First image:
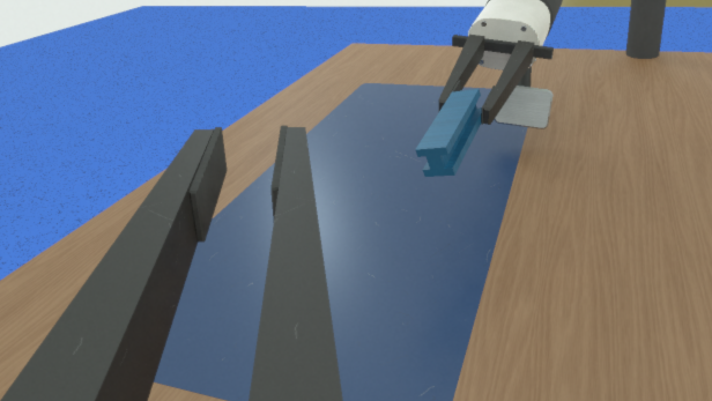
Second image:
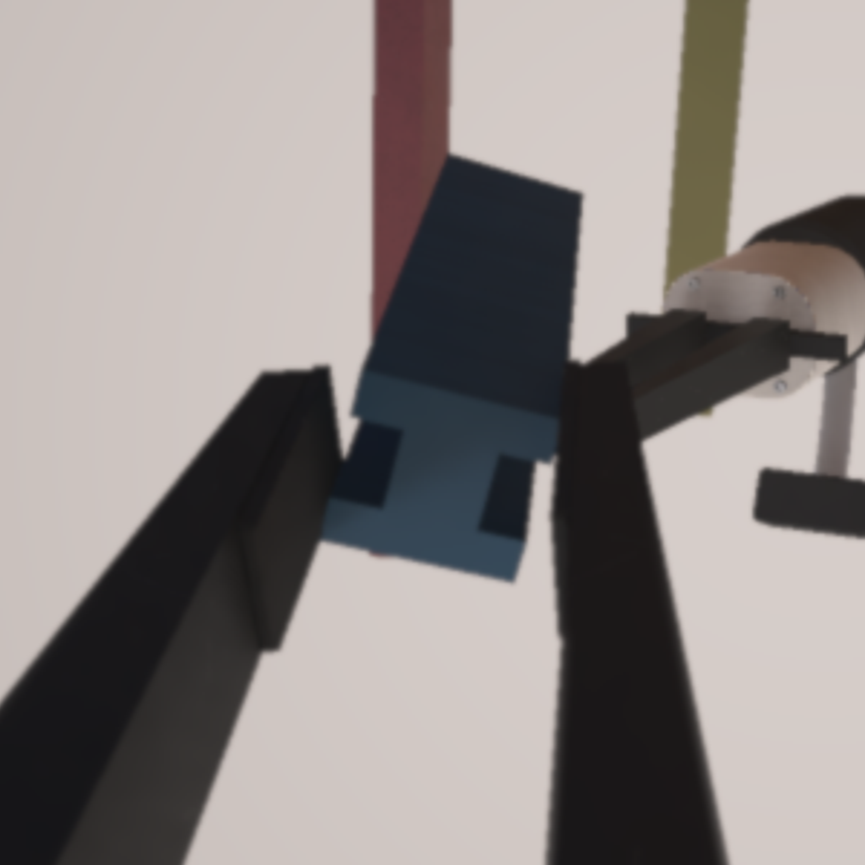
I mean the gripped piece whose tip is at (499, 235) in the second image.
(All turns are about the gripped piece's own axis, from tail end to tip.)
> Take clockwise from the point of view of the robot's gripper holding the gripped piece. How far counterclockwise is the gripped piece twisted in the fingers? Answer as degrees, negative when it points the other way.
-18
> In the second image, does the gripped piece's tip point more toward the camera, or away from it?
Away
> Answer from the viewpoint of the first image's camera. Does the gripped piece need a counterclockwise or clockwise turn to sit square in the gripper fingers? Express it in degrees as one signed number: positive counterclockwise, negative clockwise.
-18
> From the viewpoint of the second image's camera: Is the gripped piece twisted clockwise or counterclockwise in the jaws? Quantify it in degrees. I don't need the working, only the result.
Clockwise, 18 deg
